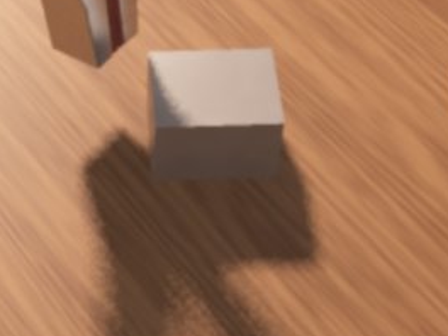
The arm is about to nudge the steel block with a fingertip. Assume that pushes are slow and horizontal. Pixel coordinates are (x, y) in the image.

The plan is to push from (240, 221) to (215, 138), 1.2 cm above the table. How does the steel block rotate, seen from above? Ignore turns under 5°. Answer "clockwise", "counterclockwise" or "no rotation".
no rotation
